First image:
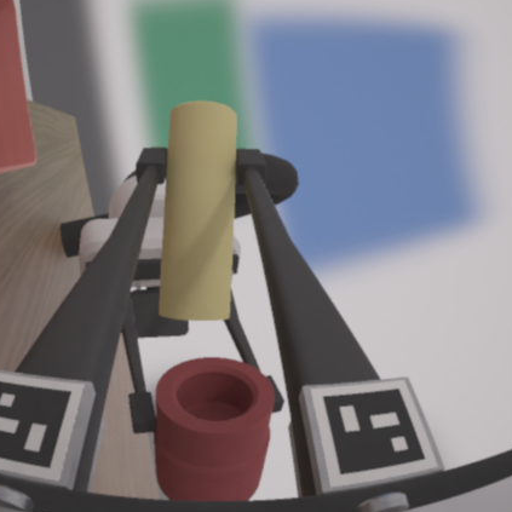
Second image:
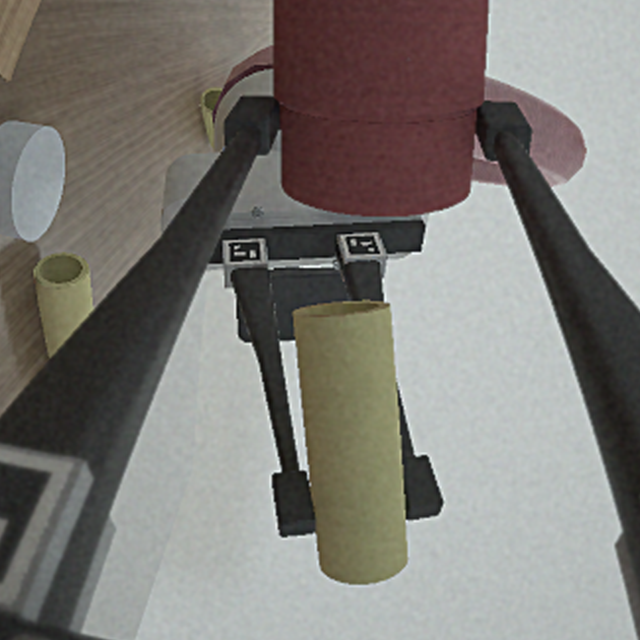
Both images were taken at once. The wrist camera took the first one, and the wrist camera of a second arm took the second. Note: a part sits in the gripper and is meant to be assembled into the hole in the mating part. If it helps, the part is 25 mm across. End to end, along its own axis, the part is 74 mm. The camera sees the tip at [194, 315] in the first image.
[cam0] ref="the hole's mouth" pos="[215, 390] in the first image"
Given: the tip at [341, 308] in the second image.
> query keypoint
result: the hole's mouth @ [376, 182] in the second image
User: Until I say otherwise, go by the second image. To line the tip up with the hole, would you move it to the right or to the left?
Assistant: Right
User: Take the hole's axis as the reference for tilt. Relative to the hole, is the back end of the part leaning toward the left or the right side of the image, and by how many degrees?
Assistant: Toward the right side, 6 degrees
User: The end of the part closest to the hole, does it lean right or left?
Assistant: It leans left.
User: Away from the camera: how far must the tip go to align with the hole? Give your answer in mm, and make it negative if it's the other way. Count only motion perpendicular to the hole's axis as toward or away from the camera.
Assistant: 5.9
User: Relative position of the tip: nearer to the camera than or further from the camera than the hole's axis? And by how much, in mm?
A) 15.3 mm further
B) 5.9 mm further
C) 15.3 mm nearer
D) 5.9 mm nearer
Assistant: D
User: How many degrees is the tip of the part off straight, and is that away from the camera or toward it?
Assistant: 21°, away from the camera
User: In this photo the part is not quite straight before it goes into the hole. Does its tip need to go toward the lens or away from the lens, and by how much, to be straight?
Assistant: Toward the lens, 21°
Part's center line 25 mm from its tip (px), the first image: [197, 245]
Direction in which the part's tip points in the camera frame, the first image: [-0.05, 1.00, -0.08]
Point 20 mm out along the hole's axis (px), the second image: [373, 257]
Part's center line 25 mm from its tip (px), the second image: [349, 402]
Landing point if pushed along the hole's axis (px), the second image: [343, 189]
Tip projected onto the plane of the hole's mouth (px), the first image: [192, 383]
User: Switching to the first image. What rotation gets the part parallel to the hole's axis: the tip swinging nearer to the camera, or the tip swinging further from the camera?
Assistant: Further
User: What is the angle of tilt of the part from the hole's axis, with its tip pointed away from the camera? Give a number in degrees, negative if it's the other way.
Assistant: -22
